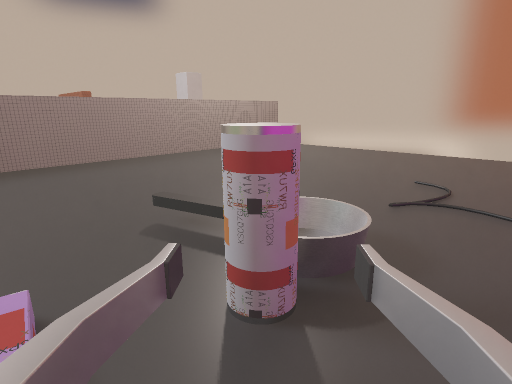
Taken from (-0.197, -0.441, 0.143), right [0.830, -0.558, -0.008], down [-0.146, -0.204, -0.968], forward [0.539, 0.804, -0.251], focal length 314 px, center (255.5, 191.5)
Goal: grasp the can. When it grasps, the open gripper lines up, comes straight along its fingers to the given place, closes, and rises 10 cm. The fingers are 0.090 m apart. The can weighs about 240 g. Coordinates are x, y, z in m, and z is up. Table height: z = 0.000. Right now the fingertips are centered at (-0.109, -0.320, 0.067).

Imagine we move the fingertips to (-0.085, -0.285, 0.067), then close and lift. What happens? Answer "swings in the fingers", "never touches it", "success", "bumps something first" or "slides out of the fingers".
slides out of the fingers
